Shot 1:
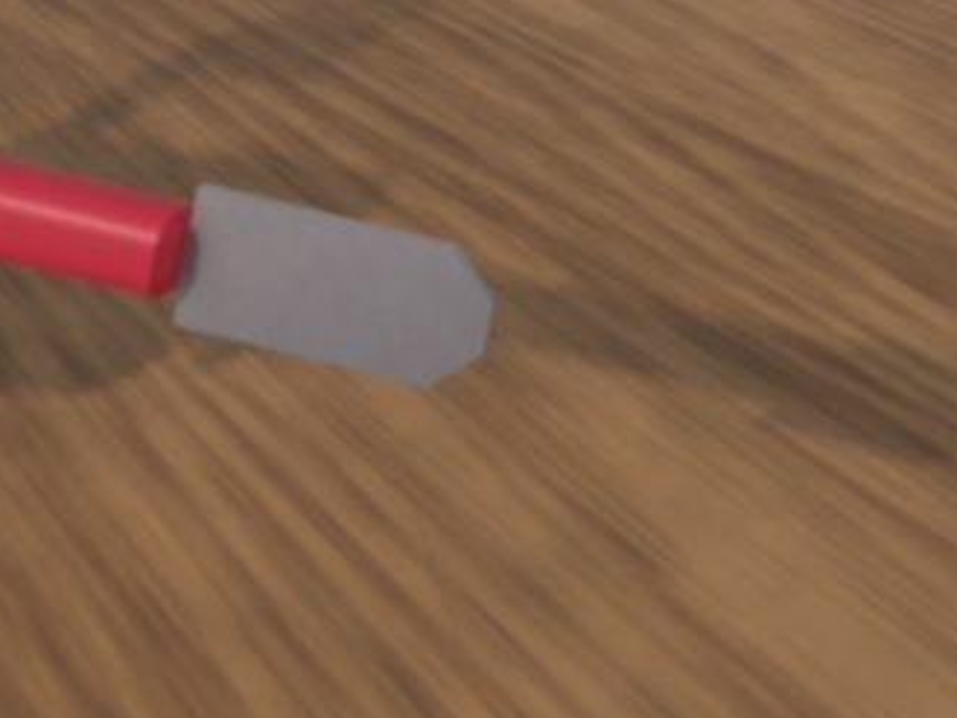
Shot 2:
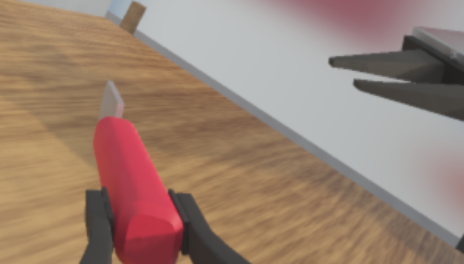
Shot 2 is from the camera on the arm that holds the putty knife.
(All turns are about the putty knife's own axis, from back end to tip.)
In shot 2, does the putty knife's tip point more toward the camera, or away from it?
Away
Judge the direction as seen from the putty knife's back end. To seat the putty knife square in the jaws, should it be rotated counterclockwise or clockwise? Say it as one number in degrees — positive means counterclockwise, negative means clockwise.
12
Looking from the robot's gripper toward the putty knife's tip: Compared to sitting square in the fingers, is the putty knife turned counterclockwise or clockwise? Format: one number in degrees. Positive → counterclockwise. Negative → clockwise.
-12
